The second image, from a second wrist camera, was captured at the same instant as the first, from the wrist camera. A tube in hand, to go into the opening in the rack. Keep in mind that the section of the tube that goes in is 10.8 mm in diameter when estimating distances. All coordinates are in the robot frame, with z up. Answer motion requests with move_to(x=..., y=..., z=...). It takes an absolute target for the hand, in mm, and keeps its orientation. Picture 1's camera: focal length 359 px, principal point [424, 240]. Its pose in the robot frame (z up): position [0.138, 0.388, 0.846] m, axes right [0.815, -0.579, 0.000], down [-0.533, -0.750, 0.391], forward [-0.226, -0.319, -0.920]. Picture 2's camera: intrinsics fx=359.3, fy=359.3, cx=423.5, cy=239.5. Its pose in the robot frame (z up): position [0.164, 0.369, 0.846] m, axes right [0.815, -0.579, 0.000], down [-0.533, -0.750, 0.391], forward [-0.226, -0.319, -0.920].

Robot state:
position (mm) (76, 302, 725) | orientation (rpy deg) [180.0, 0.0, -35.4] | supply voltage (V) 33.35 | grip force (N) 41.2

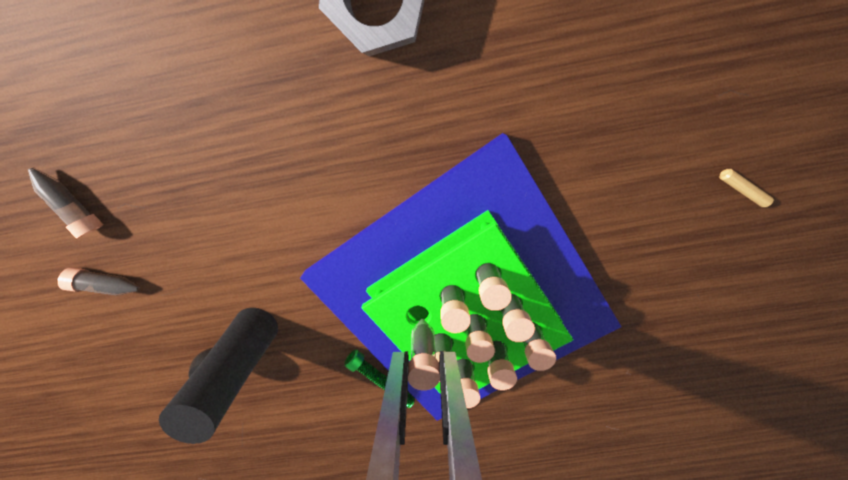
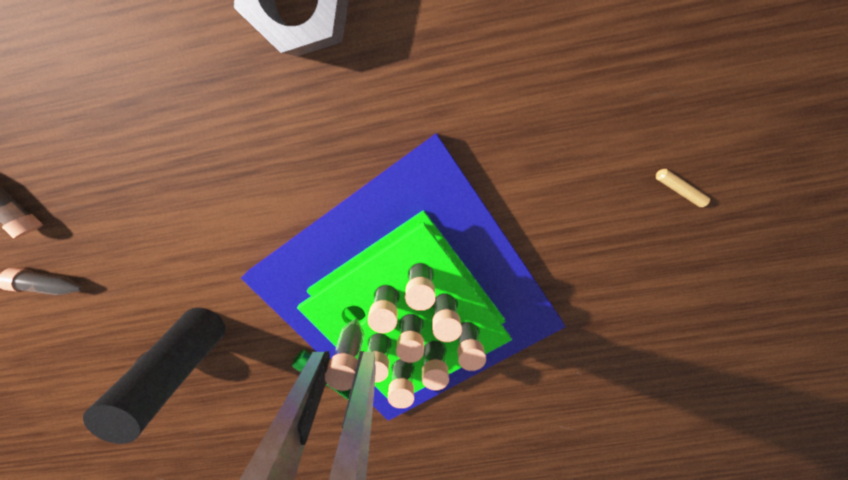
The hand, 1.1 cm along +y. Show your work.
Now at (76, 302, 725)
Move by (0, 11, 0)
x: 76 + 0 = 76
y: 302 + 11 = 313
z: 725 + 0 = 725
Final answer: move_to(x=76, y=313, z=725)
